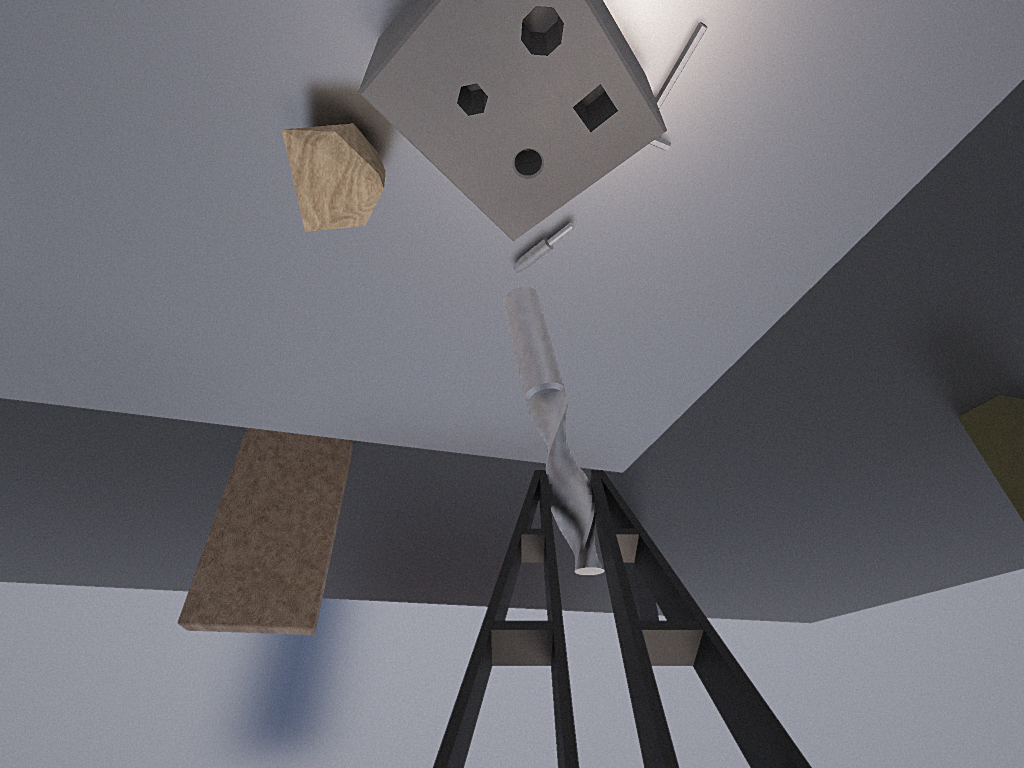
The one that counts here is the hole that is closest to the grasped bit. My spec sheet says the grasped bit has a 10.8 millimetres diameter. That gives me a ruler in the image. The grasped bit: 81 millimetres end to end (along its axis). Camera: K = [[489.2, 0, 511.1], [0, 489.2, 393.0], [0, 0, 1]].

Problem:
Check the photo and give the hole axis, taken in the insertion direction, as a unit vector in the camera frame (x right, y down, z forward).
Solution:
[-0.01, -0.82, 0.58]
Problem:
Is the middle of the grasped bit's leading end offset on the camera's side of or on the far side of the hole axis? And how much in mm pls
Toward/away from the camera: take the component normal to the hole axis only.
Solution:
camera's side, 4.2 mm
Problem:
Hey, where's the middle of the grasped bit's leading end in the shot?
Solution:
x=520, y=297
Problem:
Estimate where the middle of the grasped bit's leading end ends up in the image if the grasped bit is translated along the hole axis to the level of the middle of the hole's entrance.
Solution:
x=516, y=154
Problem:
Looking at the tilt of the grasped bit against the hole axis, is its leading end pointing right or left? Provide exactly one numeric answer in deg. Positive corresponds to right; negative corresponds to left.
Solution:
-9
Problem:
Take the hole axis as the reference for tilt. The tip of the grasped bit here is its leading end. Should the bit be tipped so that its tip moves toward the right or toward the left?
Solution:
Its tip should move toward the right.
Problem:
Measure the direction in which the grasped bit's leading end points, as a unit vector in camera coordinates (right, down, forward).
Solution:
[-0.17, -0.83, 0.53]
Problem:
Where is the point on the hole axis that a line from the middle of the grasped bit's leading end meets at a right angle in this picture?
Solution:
x=535, y=306
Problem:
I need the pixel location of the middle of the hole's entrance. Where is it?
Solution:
x=528, y=163
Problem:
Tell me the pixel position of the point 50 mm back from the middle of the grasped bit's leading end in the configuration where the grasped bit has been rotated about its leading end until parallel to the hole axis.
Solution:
x=524, y=442
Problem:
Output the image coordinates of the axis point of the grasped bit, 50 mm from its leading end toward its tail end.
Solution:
x=557, y=443
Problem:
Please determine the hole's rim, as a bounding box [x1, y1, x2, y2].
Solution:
[514, 150, 542, 176]
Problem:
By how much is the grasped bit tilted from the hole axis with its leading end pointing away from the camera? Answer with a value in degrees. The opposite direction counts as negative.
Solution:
-3
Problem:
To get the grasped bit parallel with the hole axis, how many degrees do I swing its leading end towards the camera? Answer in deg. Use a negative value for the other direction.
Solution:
-3
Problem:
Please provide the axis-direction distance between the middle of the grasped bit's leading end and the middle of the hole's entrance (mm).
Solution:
80.7 mm
